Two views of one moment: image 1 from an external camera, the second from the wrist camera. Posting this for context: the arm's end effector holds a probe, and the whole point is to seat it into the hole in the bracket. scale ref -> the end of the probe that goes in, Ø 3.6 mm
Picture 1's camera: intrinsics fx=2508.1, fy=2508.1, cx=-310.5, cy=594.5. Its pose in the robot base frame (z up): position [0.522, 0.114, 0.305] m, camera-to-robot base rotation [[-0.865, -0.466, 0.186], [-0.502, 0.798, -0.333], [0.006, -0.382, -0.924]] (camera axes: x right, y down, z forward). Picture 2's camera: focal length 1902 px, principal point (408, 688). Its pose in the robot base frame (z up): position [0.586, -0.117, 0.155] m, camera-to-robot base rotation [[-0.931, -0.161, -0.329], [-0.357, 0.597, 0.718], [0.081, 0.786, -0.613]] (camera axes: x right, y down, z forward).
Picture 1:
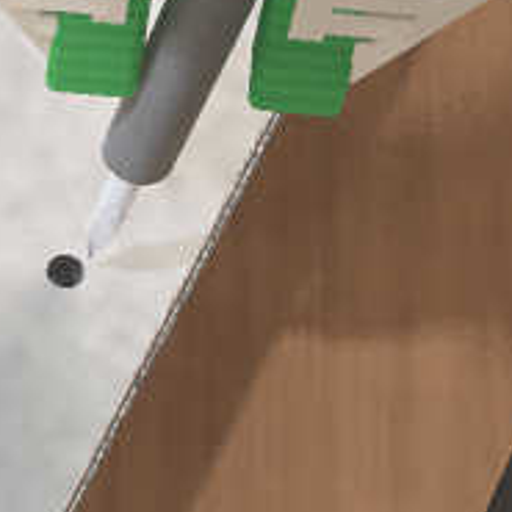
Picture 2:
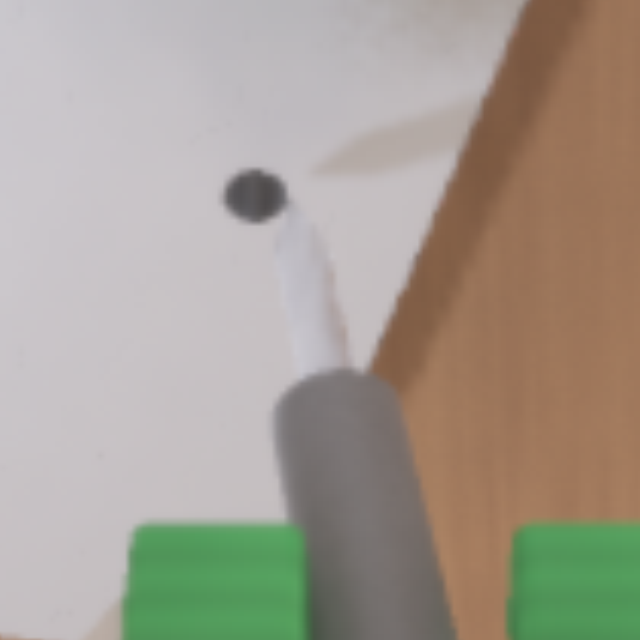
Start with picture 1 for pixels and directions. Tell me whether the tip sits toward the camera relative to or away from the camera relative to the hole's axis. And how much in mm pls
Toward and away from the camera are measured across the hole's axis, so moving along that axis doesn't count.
Away, 1.6 mm

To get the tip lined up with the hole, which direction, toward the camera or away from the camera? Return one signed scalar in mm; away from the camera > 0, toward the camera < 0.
-1.6

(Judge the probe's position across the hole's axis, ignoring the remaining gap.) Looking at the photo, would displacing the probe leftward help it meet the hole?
Yes

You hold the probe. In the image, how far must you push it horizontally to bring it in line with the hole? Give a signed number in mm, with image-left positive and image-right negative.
+2.2 mm

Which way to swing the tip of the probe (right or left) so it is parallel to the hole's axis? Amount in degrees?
Right, 5 deg

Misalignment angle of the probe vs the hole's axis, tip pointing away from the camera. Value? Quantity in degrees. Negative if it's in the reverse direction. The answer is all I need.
-1
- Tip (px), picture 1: (90, 255)
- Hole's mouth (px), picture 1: (65, 271)
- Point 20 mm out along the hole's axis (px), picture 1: (91, 181)
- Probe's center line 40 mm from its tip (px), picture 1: (182, 59)
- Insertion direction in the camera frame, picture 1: [-0.01, 0.38, 0.92]
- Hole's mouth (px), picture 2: (255, 196)
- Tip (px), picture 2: (291, 202)
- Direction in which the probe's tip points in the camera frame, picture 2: [-0.16, -0.77, 0.62]
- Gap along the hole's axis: 2.4 mm
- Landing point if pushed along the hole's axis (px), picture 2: (289, 180)
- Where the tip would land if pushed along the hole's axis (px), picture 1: (87, 265)

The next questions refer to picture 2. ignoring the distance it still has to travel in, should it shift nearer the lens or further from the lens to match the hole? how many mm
further from the lens, 1.2 mm

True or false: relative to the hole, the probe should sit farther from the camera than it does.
True

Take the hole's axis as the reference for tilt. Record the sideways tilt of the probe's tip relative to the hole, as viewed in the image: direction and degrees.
Left, 5°

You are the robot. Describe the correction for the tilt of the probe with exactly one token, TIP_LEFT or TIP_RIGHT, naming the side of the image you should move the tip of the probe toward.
TIP_RIGHT
